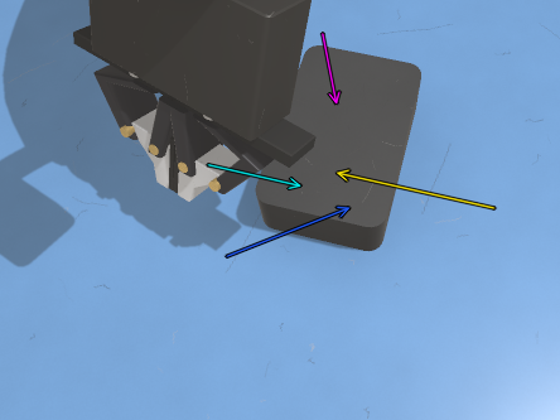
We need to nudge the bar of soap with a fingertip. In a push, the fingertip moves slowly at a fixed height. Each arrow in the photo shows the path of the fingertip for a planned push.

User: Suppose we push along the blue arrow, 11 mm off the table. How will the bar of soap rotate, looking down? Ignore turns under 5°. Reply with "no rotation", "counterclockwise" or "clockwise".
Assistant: counterclockwise
